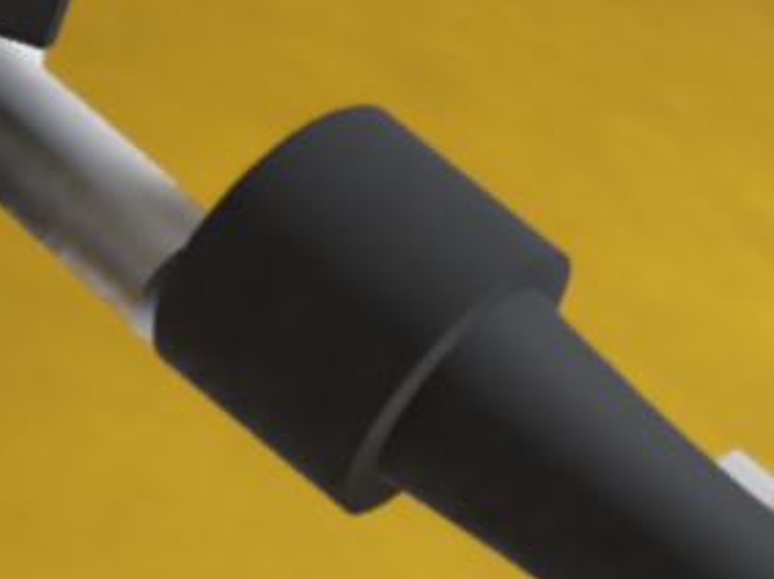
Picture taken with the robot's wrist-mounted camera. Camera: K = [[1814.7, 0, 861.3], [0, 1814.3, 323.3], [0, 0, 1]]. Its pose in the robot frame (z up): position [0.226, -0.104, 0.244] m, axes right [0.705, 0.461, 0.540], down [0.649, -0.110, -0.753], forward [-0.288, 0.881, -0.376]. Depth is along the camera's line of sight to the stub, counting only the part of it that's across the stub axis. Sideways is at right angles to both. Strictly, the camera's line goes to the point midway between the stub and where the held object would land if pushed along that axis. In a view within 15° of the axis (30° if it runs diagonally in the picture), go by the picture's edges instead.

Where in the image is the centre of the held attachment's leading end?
[275, 233]
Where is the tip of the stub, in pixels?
[194, 289]
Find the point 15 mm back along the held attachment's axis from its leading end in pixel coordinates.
[492, 409]
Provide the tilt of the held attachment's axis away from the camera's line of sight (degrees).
69
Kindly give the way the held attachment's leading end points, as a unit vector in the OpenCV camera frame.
[-0.78, -0.62, 0.10]
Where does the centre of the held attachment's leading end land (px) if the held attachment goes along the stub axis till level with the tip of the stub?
[250, 212]
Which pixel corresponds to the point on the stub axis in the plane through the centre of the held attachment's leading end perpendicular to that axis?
[219, 311]
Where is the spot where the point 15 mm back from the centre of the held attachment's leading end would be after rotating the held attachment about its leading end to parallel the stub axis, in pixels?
[470, 399]
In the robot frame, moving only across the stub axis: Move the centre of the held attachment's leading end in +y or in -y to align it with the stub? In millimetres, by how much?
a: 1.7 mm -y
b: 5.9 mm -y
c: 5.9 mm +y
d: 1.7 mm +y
a
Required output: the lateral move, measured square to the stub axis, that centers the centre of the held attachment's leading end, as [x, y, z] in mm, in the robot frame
[0.5, -1.7, -4.8]
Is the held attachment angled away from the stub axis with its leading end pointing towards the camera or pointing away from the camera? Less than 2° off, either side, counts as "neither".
towards
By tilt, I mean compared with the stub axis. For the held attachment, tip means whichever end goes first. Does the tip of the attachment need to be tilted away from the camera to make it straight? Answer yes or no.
yes
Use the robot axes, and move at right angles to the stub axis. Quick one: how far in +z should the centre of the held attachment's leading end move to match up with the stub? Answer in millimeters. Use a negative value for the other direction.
-4.8
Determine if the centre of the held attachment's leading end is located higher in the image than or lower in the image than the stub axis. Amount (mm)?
5.0 mm higher
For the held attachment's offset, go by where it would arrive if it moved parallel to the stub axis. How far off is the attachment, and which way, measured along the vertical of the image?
5.0 mm toward the top
